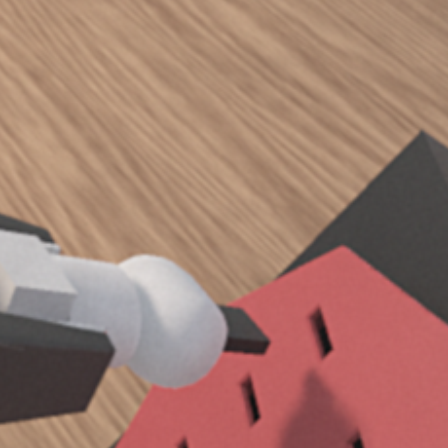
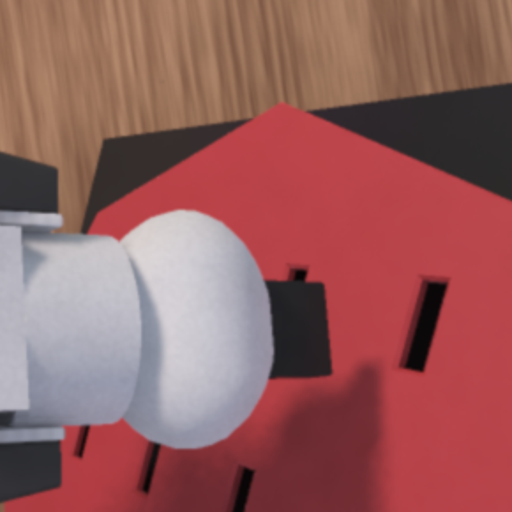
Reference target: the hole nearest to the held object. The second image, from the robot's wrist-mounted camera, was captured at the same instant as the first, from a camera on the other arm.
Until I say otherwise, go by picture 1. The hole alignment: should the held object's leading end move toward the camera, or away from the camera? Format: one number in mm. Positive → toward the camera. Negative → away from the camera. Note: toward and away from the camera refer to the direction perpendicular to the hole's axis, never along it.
-2.0
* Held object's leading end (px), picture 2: (319, 330)
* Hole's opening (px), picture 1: (318, 332)
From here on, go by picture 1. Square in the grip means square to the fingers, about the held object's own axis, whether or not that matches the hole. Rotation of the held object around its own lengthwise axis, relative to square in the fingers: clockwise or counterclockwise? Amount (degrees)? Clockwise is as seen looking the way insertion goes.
Counterclockwise, 6 deg
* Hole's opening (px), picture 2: (420, 324)
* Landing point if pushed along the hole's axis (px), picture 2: (390, 351)
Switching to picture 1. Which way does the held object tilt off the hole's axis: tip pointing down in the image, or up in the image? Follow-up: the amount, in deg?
Up, 14 deg
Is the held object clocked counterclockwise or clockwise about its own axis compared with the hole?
Counterclockwise
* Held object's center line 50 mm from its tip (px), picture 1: (40, 307)
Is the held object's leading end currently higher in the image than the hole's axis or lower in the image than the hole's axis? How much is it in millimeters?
Lower, 5.8 mm
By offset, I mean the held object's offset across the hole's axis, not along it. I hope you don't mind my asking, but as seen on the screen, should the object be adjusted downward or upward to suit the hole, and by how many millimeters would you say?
Upward, 5.8 mm
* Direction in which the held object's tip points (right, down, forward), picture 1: [0.69, 0.05, 0.73]
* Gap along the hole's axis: 17.7 mm
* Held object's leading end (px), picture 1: (254, 331)
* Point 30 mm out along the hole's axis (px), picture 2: (292, 281)
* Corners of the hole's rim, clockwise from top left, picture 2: (419, 278), (446, 281), (421, 372), (395, 366)
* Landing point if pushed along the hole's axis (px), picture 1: (313, 357)
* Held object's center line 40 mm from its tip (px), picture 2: (72, 329)
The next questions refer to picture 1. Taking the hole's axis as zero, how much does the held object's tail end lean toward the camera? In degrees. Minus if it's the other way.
5
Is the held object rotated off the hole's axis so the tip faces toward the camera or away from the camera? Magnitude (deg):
Away, 5 deg
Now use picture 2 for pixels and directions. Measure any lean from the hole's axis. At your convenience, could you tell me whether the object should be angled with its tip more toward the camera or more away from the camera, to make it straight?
Away
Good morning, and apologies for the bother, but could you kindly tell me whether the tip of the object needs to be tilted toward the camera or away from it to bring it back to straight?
Away
